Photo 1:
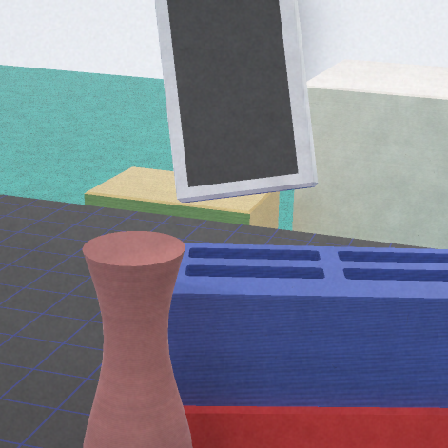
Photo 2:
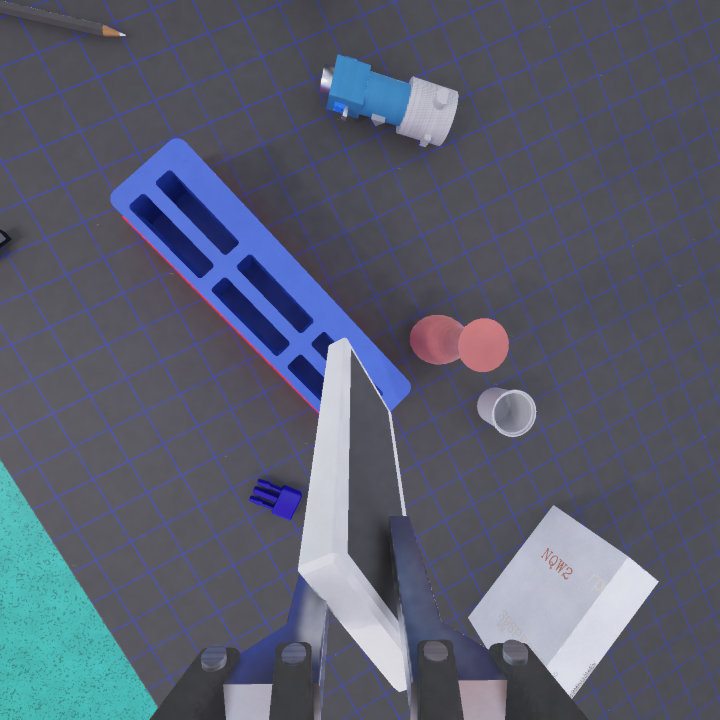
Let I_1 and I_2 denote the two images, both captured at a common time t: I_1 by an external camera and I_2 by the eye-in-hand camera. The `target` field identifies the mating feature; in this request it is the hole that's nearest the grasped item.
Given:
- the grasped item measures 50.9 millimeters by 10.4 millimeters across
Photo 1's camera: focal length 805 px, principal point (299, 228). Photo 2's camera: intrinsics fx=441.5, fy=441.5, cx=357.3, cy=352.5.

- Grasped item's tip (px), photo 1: (247, 194)
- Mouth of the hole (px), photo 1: (255, 271)
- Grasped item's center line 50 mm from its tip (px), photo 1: (232, 57)
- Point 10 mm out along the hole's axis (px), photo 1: (256, 246)
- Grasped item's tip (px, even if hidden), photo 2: (360, 380)
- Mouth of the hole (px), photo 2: (347, 369)
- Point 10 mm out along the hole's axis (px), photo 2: (350, 371)
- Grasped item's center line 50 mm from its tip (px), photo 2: (362, 435)
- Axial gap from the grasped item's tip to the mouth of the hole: 30 mm
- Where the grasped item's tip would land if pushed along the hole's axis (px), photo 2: (352, 373)
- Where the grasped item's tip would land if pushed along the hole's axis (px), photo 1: (245, 271)

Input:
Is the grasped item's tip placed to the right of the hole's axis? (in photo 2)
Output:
Yes

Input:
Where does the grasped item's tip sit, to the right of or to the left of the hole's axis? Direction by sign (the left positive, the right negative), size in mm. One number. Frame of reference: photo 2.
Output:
-3

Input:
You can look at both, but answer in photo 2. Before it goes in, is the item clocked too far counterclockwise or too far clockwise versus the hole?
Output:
clockwise

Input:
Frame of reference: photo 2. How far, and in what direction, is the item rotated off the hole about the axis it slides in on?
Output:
13 degrees clockwise

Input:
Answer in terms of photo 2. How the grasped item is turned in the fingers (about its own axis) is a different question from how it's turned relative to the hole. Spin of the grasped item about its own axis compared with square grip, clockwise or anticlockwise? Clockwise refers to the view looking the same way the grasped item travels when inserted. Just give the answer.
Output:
Anticlockwise

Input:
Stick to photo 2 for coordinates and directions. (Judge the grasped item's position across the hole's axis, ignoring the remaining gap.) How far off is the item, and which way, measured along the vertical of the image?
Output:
3 mm toward the bottom

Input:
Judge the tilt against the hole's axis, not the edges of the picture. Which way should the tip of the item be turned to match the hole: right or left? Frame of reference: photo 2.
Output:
Left

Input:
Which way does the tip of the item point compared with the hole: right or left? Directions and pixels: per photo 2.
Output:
Right

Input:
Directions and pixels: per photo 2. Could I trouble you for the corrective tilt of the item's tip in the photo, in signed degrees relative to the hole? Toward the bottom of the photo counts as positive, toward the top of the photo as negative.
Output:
+19°

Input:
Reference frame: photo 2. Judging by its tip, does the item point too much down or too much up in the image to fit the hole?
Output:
up

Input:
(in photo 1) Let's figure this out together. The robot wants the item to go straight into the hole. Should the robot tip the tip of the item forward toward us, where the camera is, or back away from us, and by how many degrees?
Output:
Back away from us, 19 degrees.

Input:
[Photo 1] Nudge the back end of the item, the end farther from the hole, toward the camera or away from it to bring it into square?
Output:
Toward the camera
